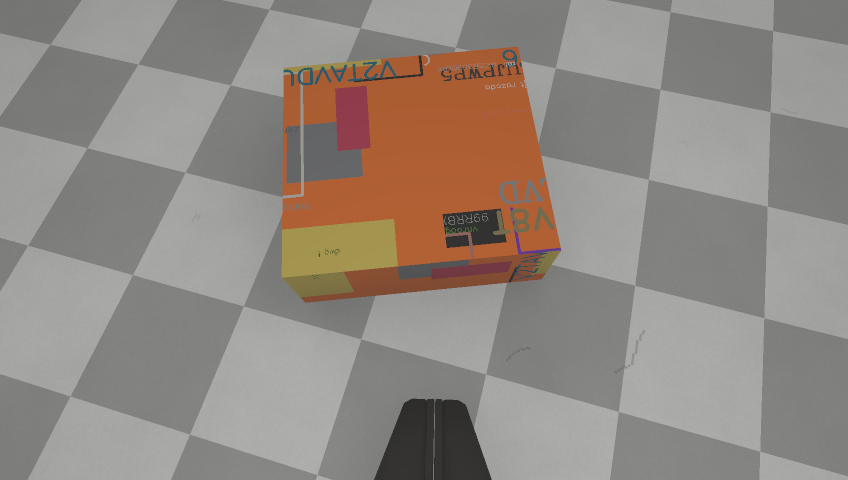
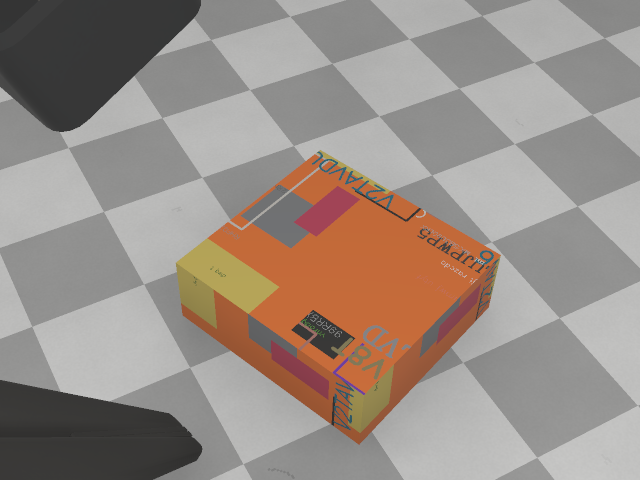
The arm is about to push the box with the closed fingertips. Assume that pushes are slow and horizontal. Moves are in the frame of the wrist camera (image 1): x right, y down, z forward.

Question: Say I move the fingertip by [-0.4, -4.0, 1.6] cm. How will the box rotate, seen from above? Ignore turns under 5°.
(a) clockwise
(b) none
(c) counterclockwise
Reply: b
